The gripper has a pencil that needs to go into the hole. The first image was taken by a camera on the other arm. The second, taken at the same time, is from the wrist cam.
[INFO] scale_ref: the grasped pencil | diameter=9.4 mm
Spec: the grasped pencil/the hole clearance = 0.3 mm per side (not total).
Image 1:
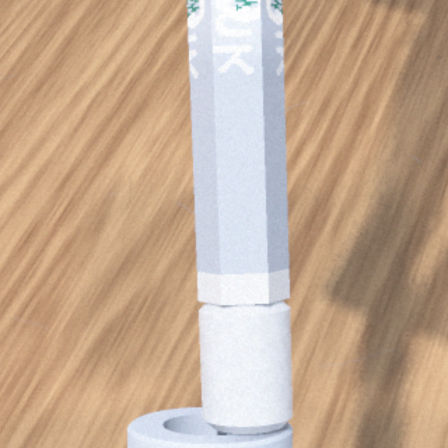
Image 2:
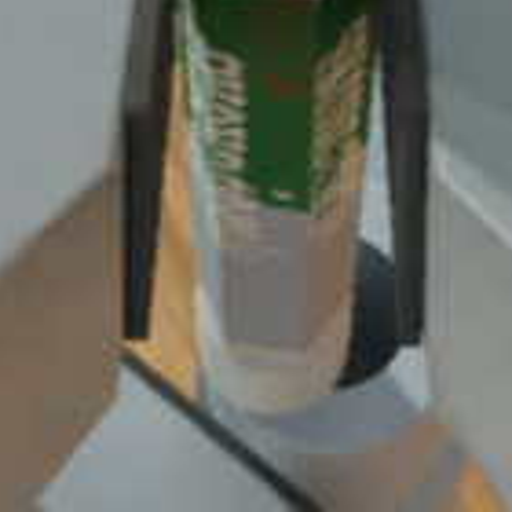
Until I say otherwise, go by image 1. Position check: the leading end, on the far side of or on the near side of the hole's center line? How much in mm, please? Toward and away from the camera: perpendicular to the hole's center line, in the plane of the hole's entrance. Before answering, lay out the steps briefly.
Image 1: leading end at (248, 425), hole at (209, 424)
Image 2: leading end at (273, 342), hole at (331, 309)
Let g be the gap along the axis, d the offset away from image 1's camera, and s the offset to the right in image 1
s ≈ 4.0 mm
In image 1 it looks -0.1 mm out along the axis: 0.97 g + 0.23 d = -0.1
In image 2 it looks -3.7 mm across the axis (right is positive): 0.76 d - 0.65 s = -3.7
Solving: g = 0.2 mm, d = -1.4 mm
Final answer: 1.4 mm to the near side

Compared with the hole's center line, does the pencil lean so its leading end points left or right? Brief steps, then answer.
Leading end at (248, 425)
30 mm back along its center line: (238, 132)
If it were straight, that would be at (249, 132)
The difference has a component of 10.7 px left
At about 10.01 px/mm, that's 10.7 / 10.01 = 1.1 mm
Its tail end leans asin(1.1 / 30) = 2° that way, so its leading end points right
Final answer: Right

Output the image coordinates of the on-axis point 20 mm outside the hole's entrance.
(209, 233)

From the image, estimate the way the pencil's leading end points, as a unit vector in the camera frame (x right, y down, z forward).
[0.04, 0.99, 0.14]

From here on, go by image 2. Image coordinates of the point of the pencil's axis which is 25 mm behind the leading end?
(274, 238)

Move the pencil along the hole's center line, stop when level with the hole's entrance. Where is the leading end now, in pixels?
(273, 343)

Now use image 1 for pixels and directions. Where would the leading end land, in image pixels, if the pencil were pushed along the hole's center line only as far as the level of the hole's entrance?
(248, 427)
